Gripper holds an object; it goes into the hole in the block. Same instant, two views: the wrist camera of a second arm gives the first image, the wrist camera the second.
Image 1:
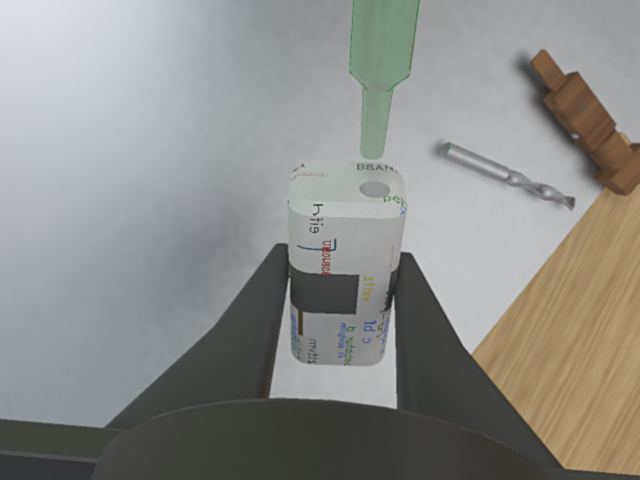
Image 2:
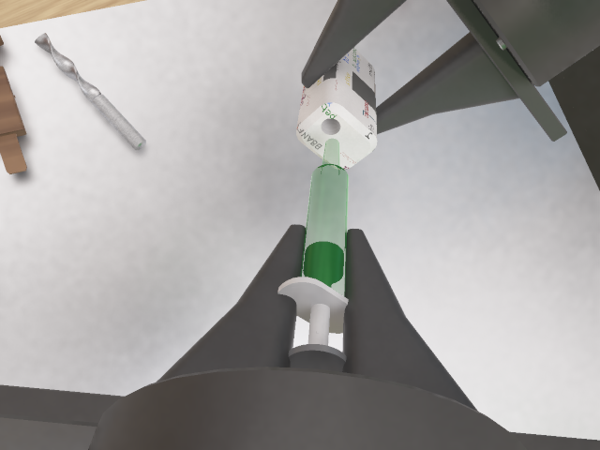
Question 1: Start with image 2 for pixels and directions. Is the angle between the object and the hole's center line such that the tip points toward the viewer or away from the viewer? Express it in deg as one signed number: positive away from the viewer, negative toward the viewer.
0
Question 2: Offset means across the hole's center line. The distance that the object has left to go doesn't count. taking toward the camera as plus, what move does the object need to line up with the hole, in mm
+0.9 mm
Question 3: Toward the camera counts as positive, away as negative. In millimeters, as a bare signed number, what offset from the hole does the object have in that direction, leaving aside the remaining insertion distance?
-0.9
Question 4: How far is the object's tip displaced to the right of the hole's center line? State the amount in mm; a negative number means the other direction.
+1.0
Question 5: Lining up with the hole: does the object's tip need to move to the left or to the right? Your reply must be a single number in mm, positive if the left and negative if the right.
+1.0
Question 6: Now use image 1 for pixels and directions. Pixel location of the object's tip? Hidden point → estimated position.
(371, 154)
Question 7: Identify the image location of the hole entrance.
(374, 189)
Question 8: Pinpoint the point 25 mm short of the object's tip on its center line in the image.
(383, 29)
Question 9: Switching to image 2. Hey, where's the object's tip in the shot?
(332, 144)
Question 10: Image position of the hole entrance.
(330, 126)
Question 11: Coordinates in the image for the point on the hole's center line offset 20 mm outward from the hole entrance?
(327, 163)
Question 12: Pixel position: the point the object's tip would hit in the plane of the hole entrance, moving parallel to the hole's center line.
(333, 129)
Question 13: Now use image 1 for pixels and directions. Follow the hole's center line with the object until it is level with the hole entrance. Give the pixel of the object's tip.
(368, 188)
